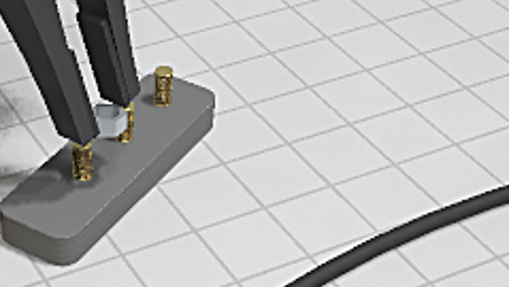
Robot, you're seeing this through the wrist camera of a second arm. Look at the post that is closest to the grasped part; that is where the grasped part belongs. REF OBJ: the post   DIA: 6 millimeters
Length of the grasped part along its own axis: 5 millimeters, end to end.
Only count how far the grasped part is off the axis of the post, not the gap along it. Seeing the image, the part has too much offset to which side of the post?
The right

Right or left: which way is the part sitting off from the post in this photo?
right

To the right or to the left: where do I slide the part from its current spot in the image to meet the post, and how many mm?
To the left, 7 mm

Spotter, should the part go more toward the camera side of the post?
No

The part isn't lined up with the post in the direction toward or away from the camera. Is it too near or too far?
Too near

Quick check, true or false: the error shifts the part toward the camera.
True
